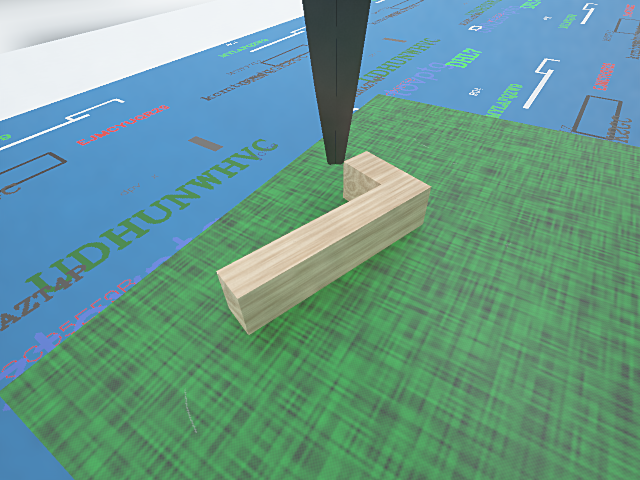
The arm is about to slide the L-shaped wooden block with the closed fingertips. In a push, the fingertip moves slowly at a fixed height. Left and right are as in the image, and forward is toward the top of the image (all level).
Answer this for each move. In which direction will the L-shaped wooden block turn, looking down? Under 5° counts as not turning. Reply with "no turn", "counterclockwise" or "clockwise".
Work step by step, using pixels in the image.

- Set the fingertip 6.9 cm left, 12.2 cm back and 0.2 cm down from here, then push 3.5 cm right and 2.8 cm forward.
Center of mass: [344, 229]
Path: [172, 331] to [266, 276]
The line of the push goes through the center of mass.
That leaves almost no lever to turn it.
Answer: no turn
